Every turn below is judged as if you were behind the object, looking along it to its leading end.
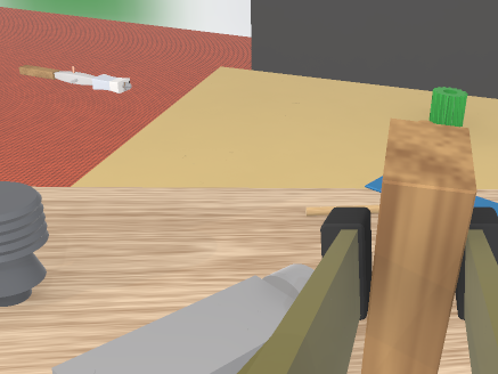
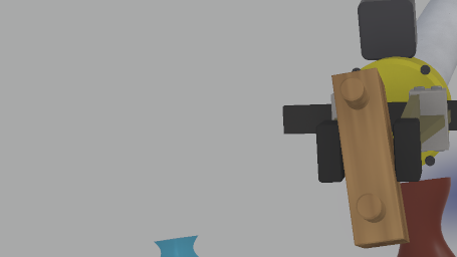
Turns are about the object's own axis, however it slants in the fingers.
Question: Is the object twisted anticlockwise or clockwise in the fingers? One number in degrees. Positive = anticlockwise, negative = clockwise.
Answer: -7.9

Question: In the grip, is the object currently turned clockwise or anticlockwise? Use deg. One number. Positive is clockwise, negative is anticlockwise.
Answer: 7.9
